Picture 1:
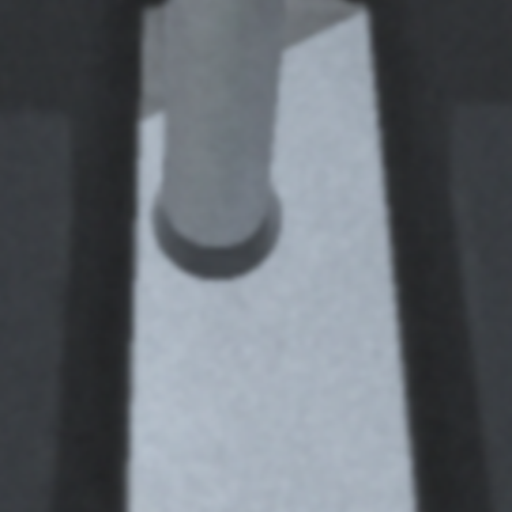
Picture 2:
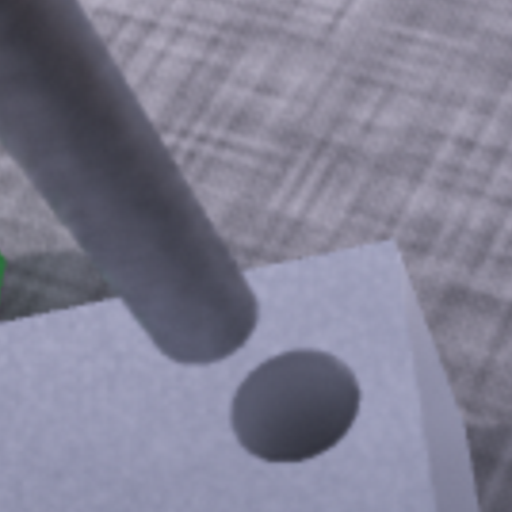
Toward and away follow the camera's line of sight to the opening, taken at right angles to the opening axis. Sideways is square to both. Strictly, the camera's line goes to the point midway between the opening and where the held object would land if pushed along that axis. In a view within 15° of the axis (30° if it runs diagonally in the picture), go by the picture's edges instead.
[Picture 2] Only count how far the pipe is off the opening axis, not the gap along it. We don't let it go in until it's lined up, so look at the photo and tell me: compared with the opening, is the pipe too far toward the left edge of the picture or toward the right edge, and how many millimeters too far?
Toward the left edge, 2.7 mm
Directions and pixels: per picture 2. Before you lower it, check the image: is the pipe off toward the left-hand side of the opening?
Yes
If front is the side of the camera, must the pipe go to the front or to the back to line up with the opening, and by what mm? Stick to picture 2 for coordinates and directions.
To the front, 2.9 mm.
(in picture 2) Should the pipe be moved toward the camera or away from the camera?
toward the camera
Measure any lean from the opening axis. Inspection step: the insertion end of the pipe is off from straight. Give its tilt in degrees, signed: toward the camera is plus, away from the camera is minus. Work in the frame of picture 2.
-2°
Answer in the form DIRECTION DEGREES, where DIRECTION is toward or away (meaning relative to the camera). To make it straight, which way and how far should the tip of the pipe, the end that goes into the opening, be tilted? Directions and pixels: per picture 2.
toward 2
